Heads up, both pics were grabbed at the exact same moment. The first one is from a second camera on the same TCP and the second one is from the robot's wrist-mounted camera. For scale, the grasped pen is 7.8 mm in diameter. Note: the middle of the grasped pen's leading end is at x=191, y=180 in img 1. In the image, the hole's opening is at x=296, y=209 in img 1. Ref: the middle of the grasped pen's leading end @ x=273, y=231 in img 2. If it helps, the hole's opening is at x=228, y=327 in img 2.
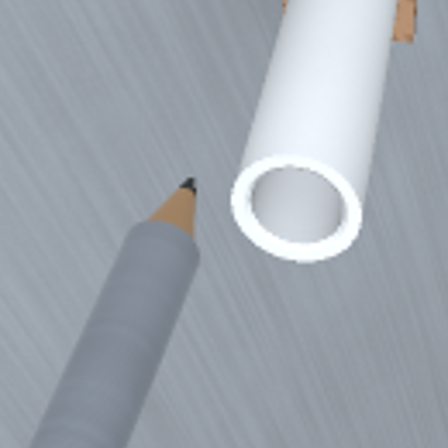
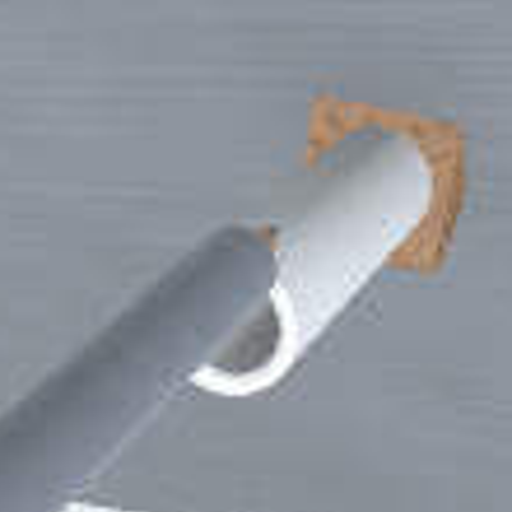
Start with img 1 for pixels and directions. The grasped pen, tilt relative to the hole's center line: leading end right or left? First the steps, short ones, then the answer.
Leading end at x=191, y=180
30 mm back along its center line: x=115, y=360
If it were straight, that would be at x=126, y=369
The difference has a component of 12.6 px left
At about 11.15 px/mm, that's 12.6 / 11.15 = 1.1 mm
Its back end leans asin(1.1 / 30) = 2° that way, so its leading end points right
Answer: right

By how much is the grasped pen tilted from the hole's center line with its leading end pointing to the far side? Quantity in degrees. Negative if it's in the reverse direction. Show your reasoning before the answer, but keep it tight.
Leading end at x=191, y=180
30 mm back along its center line: x=115, y=360
If it were straight, that would be at x=126, y=369
The difference has a component of 5.4 px to the near side
At about 7.76 px/mm, that's 5.4 / 7.76 = 0.7 mm
Its back end leans asin(0.7 / 30) = 1° that way, so its leading end points to the far side
Answer: 1

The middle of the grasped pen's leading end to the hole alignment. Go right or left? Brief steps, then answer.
Leading end at x=191, y=180, hole at x=296, y=209
Gap along the axis ≈ 1.1 mm
Pushed straight in, it lands at x=193, y=174
Its miss has a component of 108.2 px left
Scale that way ≈ 9.59 px/mm
Offset = 108.2 / 9.59 = 11.3 mm
Answer: right
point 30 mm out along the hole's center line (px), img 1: x=247, y=403
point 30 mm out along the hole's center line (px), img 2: x=117, y=437
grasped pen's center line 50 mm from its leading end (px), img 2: x=93, y=403
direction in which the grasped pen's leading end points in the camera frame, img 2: [0.36, -0.44, 0.82]
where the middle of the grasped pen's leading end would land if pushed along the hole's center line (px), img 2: x=277, y=228

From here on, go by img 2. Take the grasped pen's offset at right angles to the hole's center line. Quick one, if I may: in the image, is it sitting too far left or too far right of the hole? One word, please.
right

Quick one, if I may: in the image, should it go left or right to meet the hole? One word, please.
left
